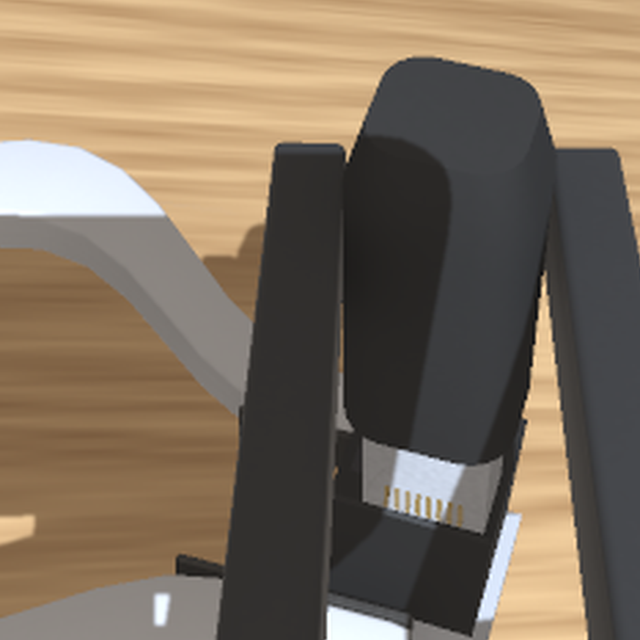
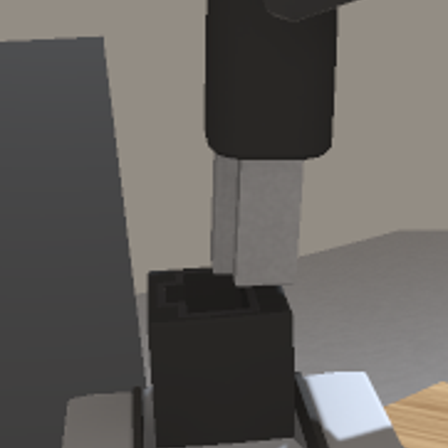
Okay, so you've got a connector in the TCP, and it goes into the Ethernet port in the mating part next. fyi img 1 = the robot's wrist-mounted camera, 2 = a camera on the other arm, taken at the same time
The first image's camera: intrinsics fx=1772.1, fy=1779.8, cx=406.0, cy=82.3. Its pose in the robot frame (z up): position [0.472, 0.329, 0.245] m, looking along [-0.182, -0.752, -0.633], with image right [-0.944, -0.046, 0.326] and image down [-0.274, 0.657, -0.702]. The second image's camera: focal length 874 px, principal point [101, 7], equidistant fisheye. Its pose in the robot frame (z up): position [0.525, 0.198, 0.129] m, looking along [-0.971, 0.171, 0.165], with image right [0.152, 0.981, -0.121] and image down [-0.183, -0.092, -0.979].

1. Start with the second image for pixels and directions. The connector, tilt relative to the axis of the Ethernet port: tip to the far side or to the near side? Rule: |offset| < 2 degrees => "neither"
far side
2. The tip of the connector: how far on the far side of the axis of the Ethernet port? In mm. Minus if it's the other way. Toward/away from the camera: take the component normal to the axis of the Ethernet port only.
2
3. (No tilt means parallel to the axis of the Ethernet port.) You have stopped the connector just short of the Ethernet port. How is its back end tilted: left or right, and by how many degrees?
Right, 5°
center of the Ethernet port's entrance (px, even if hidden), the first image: [430, 454]
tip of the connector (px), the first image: [432, 489]
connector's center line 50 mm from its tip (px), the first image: [453, 118]
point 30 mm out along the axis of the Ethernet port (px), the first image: [467, 240]
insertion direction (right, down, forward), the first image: [-0.10, 0.75, 0.66]
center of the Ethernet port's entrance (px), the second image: [215, 290]
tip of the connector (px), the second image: [259, 265]
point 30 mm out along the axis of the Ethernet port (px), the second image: [198, 29]
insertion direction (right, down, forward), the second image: [0.08, 0.99, 0.07]
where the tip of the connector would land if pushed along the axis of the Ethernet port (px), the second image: [259, 282]
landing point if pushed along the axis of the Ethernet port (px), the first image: [429, 502]
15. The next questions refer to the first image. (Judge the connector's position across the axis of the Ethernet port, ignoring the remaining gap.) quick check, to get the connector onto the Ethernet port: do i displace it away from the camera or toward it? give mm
away from the camera, 5 mm
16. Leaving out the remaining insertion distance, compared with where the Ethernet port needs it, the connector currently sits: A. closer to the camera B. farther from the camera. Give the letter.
A
